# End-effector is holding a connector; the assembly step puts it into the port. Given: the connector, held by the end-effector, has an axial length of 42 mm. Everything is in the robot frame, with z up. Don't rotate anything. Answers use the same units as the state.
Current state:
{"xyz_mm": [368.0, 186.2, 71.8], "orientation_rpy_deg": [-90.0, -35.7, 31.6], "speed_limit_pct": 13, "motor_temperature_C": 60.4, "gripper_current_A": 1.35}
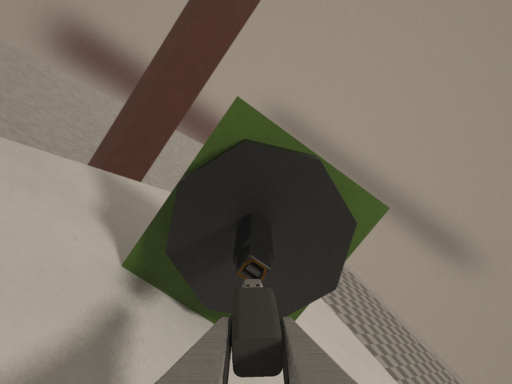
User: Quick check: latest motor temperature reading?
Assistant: 60.4 C
